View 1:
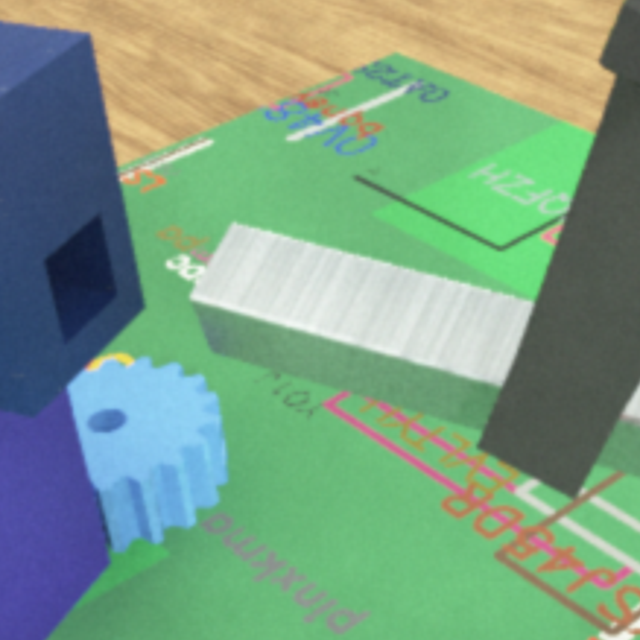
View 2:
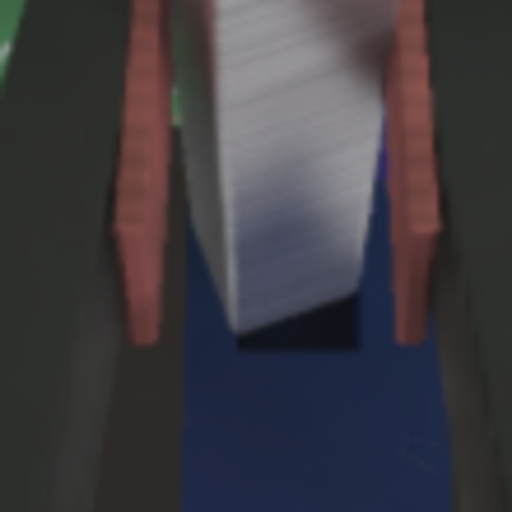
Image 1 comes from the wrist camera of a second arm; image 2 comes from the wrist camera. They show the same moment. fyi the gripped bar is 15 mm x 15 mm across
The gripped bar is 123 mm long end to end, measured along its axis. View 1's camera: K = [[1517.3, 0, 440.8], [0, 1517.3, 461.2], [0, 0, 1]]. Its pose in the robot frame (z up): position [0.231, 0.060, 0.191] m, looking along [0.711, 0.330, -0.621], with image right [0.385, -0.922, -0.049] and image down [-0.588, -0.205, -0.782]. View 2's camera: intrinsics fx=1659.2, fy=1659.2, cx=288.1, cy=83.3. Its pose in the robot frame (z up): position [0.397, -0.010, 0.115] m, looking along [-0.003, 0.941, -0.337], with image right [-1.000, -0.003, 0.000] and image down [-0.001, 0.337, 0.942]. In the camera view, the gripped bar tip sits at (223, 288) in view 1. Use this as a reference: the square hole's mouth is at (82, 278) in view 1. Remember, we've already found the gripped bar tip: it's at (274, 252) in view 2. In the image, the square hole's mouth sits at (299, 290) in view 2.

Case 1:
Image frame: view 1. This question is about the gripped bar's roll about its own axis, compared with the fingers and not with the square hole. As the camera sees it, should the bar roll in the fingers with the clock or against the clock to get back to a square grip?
with the clock

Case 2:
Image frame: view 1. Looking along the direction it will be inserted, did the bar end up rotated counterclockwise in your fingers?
Yes

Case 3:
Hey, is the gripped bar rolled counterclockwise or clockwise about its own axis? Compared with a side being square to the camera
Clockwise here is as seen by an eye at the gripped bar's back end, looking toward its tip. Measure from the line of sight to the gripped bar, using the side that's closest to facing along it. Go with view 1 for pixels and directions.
Clockwise

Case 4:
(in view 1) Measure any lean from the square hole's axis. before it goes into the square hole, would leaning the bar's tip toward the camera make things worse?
yes

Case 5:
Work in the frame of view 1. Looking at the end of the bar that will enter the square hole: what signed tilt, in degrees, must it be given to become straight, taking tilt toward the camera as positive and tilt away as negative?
-3°

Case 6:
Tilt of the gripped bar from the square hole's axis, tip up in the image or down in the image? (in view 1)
Up

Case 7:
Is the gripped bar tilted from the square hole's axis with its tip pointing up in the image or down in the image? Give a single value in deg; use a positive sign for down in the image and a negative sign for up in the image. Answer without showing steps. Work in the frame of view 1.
-4

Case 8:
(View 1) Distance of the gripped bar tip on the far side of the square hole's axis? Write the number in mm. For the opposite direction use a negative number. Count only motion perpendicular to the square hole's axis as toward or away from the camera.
2

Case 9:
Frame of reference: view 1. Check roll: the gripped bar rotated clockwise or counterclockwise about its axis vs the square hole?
Counterclockwise

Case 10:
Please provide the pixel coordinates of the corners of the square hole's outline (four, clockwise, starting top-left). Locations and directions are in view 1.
(43, 260), (99, 211), (117, 295), (64, 345)

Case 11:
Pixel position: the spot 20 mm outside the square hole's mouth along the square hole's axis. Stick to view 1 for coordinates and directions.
(193, 300)

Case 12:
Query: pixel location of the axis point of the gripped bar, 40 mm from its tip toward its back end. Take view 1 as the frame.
(466, 356)

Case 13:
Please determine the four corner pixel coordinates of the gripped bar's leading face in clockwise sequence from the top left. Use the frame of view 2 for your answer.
(189, 215), (313, 172), (361, 290), (234, 335)

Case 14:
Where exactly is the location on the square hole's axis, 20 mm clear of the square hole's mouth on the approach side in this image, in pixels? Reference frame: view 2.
(301, 252)

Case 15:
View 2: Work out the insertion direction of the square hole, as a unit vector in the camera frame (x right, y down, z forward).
[0.00, 0.34, 0.94]

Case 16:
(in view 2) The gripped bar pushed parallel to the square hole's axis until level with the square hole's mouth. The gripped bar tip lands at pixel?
(275, 297)

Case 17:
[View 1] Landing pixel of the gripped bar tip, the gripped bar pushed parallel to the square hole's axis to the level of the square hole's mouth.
(91, 263)

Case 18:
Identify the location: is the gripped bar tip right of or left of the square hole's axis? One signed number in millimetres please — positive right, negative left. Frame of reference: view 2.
-3
